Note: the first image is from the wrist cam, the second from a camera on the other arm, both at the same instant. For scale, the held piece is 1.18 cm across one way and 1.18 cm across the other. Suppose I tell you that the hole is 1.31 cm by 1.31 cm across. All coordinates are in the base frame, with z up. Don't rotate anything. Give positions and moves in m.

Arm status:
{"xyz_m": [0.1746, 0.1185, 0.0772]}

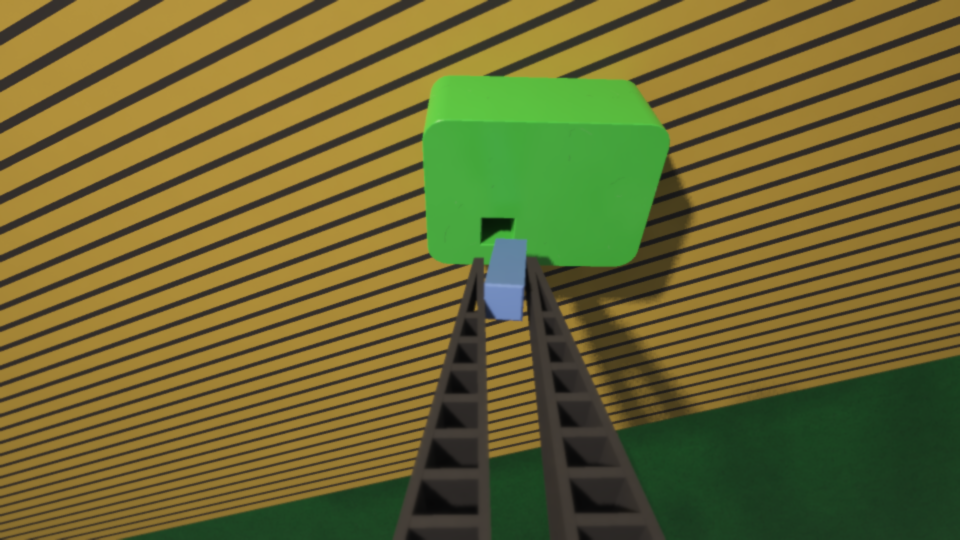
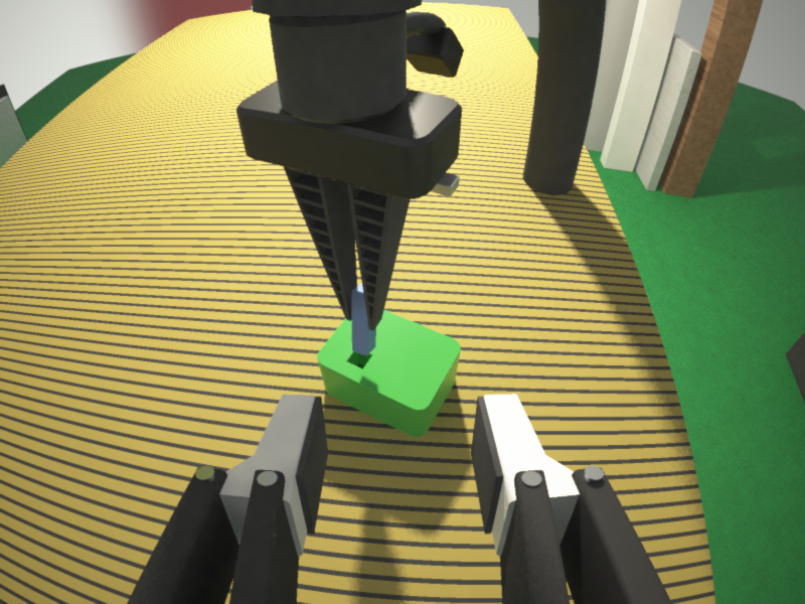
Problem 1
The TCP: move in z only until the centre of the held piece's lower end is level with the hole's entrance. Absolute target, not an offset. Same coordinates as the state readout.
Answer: [0.1746, 0.1185, 0.0635]
